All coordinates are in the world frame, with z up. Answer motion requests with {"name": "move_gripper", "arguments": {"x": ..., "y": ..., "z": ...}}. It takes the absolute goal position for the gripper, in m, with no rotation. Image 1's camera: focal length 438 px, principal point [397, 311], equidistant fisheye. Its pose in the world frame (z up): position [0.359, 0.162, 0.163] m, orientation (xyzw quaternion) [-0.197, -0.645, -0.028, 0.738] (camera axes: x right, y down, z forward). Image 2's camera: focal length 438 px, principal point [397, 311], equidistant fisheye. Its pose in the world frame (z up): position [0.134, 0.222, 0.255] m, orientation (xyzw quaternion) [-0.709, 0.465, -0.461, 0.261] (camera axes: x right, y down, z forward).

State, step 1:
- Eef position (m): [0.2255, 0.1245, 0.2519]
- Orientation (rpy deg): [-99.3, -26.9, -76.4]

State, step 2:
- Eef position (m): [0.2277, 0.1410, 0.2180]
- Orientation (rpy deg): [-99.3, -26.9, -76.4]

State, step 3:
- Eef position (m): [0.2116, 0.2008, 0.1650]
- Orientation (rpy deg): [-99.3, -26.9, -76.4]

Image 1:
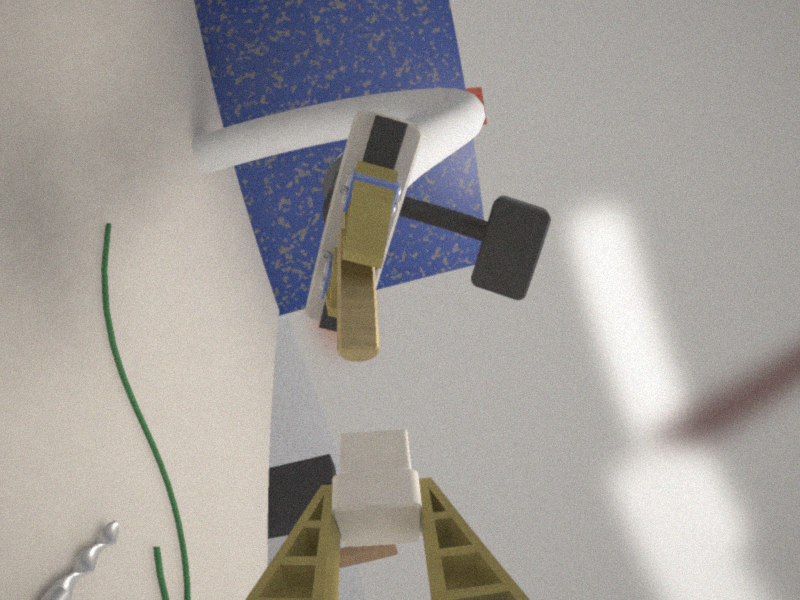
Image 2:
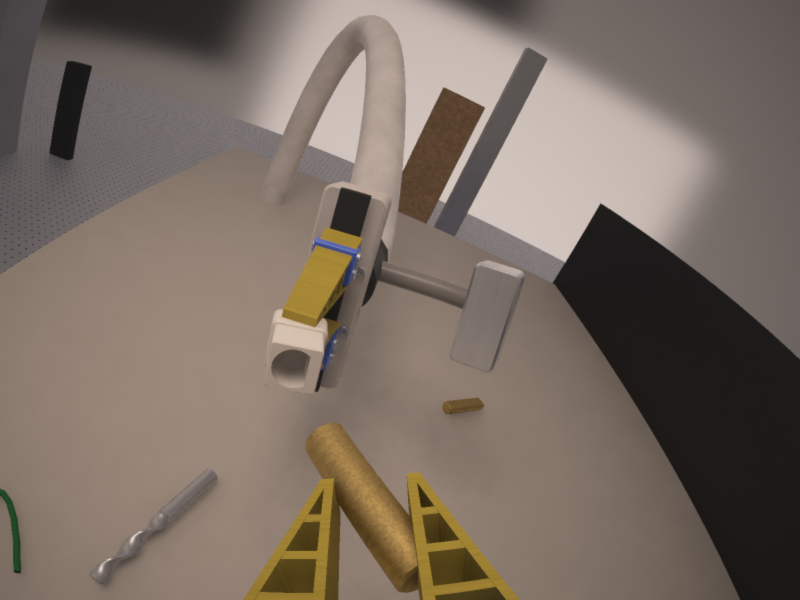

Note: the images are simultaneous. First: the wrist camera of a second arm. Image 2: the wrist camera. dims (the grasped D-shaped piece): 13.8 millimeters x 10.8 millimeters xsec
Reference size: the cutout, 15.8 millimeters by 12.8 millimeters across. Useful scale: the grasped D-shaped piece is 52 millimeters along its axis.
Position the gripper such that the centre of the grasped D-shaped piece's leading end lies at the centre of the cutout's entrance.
{"name": "move_gripper", "arguments": {"x": 0.2384, "y": 0.2205, "z": 0.1626}}
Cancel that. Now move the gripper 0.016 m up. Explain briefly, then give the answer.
Now at [0.2116, 0.2008, 0.1650]
Move by [0.0000, 0.0000, 0.0160]
x: 0.2116 + 0.0000 = 0.2116
y: 0.2008 + 0.0000 = 0.2008
z: 0.1650 + 0.0160 = 0.1810
So: {"name": "move_gripper", "arguments": {"x": 0.2116, "y": 0.2008, "z": 0.1810}}
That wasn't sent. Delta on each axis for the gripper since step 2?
[-0.0161, 0.0598, -0.0530]
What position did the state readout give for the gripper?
[0.2116, 0.2008, 0.1650]
